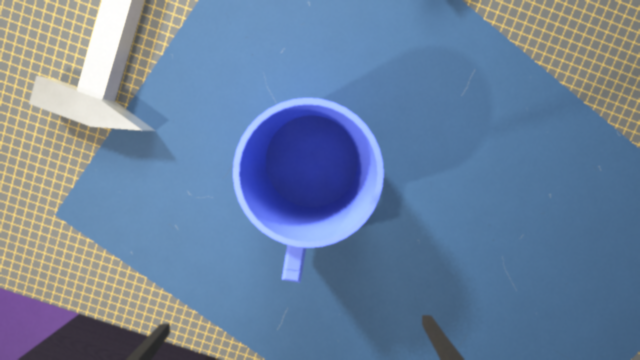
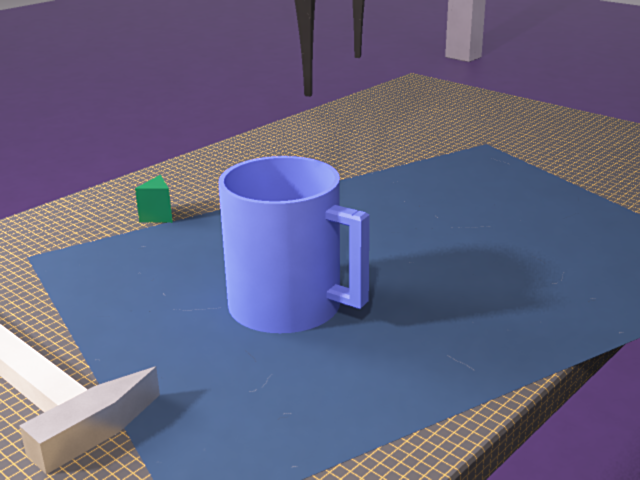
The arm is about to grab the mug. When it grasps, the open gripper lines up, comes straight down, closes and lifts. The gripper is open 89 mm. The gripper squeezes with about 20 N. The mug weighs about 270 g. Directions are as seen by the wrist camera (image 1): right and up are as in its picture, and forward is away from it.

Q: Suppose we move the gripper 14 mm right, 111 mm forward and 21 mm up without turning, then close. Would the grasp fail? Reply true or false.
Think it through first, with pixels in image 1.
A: Open fingertips: [261, 225] and [393, 221]
Their height above the table: 69 mm
Way in: clear.
The fingers overlap it by 33 mm from their tips.
Width at the pads: 11 mm
Once gripped, the pads press on it head-on.
Weight: about 270 g
Center of mass: [309, 174], 32 mm horizontally from the middle of where it's gripped
The pads can hold that.
Answer: false
